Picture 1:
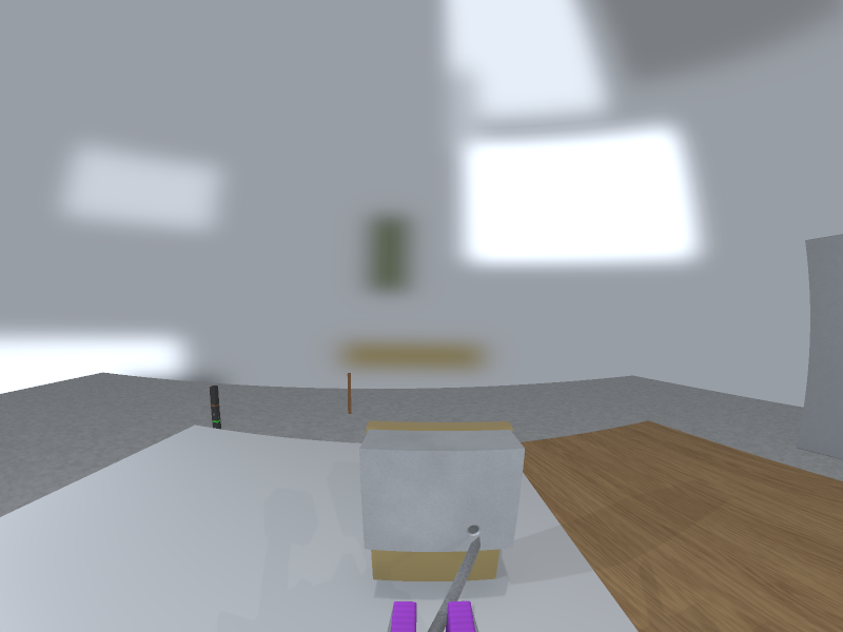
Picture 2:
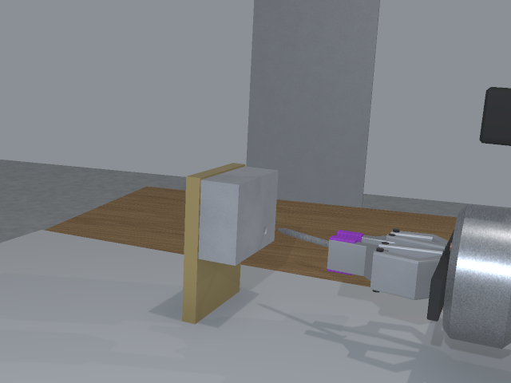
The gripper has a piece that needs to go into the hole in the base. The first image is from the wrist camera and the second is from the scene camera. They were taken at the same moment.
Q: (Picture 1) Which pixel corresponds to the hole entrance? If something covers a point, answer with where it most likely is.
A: [473, 530]
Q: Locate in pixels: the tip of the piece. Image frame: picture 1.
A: [478, 537]
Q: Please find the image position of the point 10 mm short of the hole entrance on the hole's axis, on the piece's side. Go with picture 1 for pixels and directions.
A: [476, 542]
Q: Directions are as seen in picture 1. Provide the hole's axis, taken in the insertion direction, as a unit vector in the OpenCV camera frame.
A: [0.00, 0.01, 1.00]
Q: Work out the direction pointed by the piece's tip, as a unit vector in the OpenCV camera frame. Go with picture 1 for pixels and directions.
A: [0.36, 0.01, 0.93]
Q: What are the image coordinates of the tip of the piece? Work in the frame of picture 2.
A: [277, 228]
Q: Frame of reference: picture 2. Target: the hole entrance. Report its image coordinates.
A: [265, 230]
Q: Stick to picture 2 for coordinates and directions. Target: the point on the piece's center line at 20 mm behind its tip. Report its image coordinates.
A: [298, 235]
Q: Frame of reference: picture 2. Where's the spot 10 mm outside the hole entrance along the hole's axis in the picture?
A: [278, 232]
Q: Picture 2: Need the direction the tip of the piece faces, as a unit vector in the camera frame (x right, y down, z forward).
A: [-0.72, -0.18, 0.67]
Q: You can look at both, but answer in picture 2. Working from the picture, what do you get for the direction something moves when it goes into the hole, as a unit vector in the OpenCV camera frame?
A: [-0.92, -0.12, 0.37]
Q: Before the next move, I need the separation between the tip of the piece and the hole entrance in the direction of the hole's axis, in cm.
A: 0.9 cm
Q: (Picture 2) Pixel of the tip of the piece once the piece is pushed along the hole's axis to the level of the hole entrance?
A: [266, 227]
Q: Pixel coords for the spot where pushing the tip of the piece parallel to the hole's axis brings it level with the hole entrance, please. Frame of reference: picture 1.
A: [476, 526]
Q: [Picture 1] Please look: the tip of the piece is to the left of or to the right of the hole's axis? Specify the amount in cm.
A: Right, 0.2 cm
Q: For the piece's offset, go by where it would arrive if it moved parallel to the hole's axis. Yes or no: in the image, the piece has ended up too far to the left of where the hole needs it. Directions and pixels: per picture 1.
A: No
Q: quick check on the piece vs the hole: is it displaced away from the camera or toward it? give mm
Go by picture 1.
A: toward the camera, 2 mm
